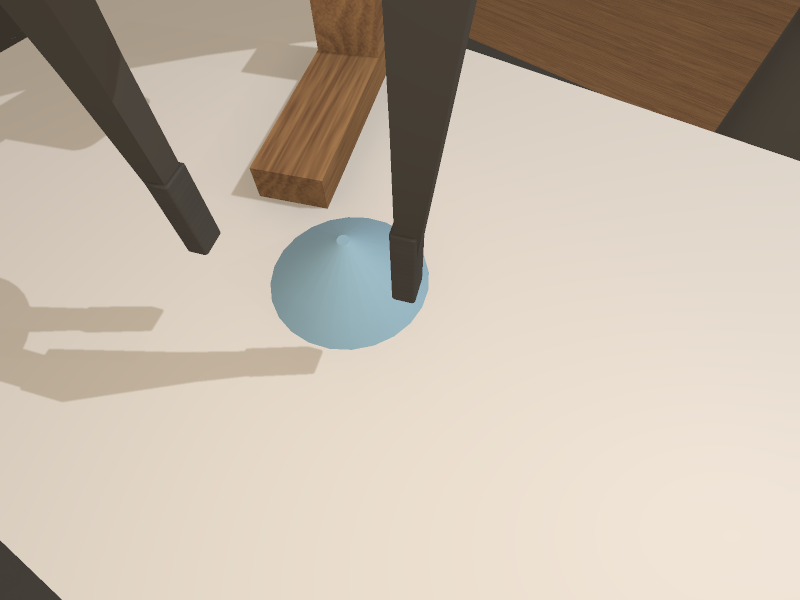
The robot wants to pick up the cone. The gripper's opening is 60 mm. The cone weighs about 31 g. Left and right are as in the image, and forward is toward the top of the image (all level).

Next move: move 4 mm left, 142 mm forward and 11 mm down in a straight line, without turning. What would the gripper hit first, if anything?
Nothing
